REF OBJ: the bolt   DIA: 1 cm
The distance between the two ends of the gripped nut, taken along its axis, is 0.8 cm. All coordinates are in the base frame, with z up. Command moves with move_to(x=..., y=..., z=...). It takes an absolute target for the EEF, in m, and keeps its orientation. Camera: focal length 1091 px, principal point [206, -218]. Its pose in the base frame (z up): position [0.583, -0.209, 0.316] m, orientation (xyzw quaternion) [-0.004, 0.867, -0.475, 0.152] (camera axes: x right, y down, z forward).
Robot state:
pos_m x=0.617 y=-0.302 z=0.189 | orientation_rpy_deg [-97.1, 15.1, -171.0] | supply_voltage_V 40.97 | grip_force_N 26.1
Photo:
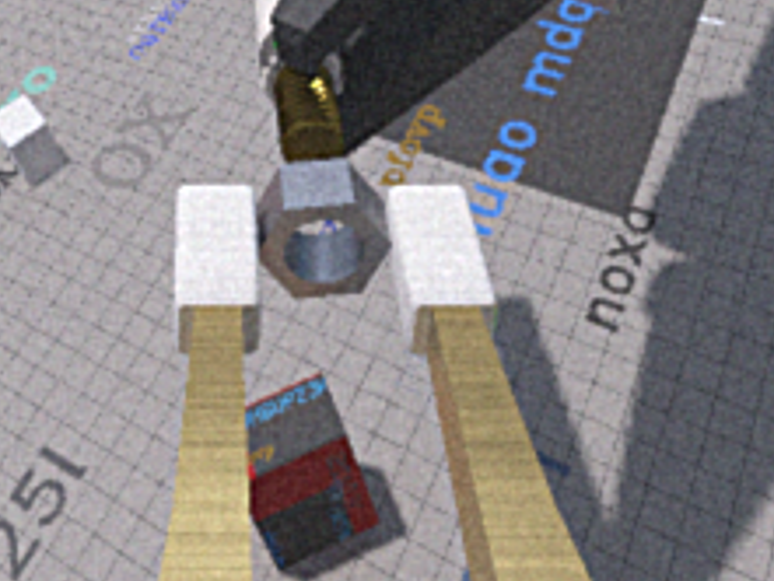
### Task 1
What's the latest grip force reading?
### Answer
26.1 N
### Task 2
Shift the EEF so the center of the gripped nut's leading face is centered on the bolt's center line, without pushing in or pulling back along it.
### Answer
move_to(x=0.617, y=-0.302, z=0.189)
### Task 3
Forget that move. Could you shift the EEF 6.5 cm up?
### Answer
move_to(x=0.617, y=-0.302, z=0.254)
